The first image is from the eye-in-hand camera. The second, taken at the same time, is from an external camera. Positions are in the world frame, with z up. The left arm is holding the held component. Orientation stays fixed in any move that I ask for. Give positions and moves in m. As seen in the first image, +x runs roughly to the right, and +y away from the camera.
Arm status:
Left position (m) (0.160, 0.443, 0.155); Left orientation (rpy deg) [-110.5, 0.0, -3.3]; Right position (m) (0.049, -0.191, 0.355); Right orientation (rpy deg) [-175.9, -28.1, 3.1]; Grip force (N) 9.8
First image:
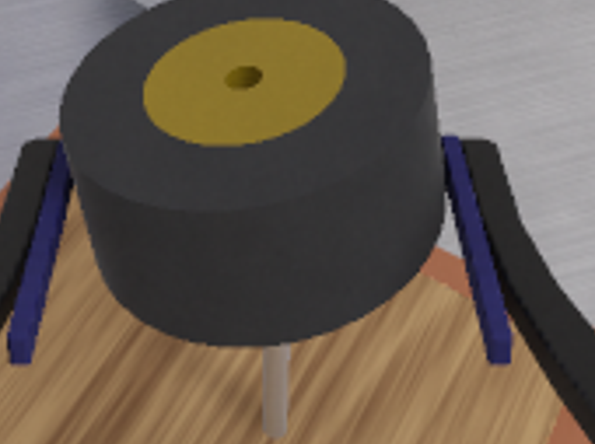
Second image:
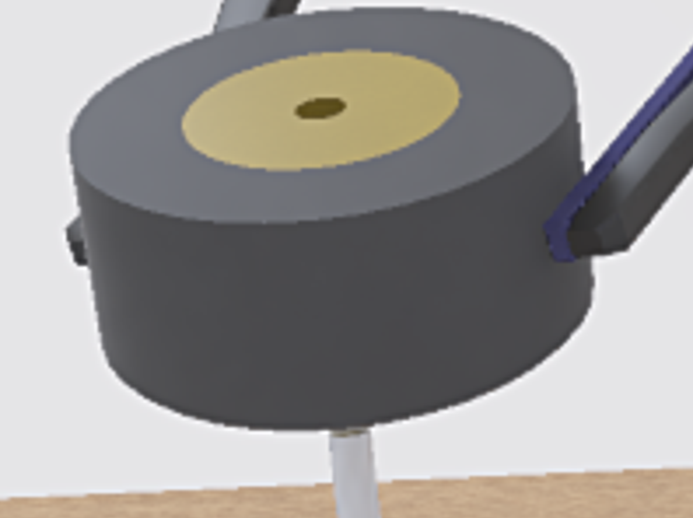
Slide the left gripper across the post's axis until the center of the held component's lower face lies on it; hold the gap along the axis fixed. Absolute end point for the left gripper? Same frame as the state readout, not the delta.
(0.161, 0.443, 0.155)
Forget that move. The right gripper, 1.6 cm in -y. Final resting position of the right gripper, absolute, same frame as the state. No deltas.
(0.049, -0.207, 0.355)
